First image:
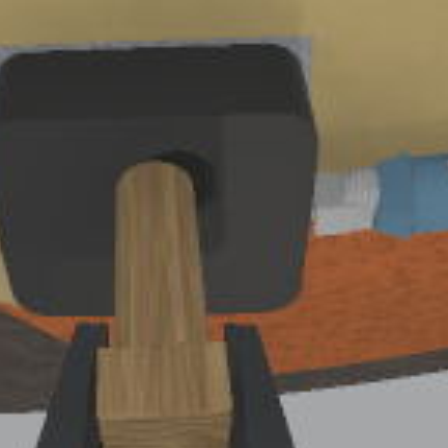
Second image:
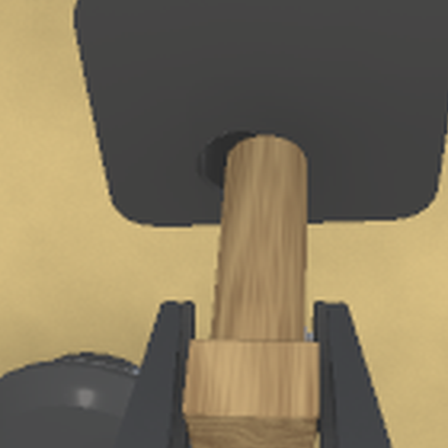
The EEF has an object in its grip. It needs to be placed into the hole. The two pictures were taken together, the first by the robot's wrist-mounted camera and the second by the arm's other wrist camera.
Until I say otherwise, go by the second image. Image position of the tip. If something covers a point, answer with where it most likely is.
(266, 164)
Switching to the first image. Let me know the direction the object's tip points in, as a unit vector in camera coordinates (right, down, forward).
[-0.01, -0.56, 0.83]
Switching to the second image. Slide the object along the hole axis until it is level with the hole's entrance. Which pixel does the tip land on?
(266, 161)
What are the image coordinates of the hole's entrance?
(243, 166)
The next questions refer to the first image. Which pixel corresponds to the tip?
(154, 191)
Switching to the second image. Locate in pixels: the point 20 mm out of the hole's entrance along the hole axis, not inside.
(242, 237)
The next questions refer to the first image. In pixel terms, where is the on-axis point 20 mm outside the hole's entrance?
(178, 255)
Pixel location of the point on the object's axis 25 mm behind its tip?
(158, 277)
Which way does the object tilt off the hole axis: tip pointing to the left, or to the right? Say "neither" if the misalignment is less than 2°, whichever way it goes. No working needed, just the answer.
left
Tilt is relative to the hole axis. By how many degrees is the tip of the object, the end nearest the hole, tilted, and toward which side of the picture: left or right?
2° to the left
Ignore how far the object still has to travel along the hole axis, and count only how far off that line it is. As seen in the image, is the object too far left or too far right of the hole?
Too far left
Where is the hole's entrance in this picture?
(177, 185)
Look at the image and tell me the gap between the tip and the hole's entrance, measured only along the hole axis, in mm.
0.7 mm
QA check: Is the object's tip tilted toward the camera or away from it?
The tip is tilted 3° away from the camera.
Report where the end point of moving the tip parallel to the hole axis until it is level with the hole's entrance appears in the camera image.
(154, 189)
